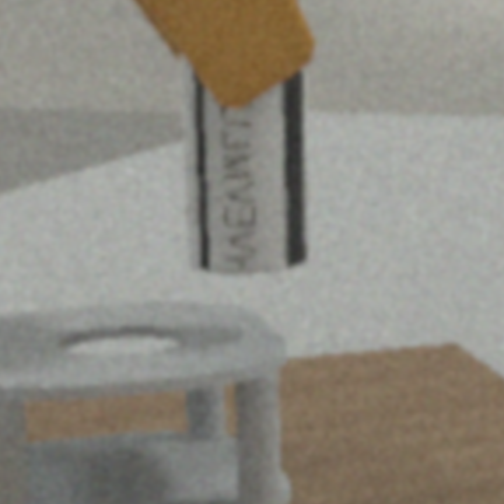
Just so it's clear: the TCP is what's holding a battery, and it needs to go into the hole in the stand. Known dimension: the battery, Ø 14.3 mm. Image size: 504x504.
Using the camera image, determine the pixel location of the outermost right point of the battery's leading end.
(308, 260)

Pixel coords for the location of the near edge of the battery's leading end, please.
(250, 275)

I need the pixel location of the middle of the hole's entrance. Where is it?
(122, 339)

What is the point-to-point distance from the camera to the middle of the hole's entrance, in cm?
30.3 cm

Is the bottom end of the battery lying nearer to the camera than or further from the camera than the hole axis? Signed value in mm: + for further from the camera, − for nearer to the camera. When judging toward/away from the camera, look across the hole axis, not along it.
-1.3

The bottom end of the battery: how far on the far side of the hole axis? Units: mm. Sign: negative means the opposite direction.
-1.3

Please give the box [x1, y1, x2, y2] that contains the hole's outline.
[57, 325, 187, 354]

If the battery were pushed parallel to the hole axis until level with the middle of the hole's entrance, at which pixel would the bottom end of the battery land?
(250, 335)

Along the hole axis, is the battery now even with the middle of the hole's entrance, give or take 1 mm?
No

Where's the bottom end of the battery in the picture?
(248, 263)
